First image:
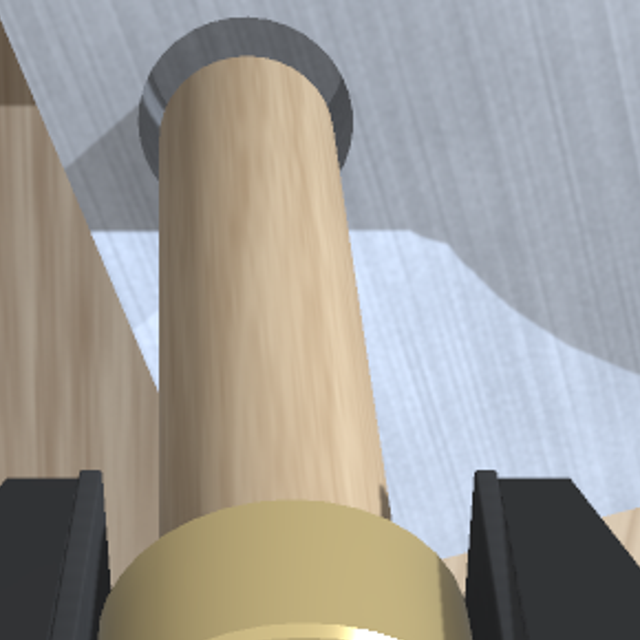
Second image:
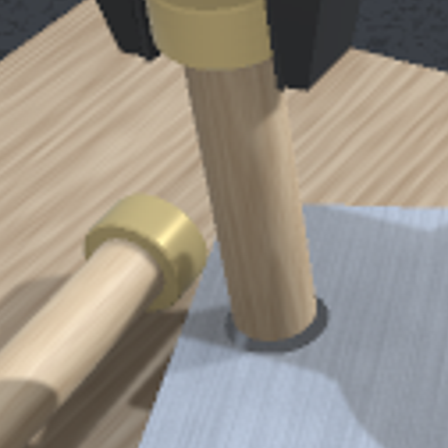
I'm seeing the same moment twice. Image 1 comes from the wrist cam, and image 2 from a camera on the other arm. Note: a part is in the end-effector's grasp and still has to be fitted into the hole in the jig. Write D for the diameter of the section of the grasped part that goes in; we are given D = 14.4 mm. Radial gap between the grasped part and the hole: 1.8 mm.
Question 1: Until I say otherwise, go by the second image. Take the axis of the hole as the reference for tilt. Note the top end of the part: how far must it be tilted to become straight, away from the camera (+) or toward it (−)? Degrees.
5°
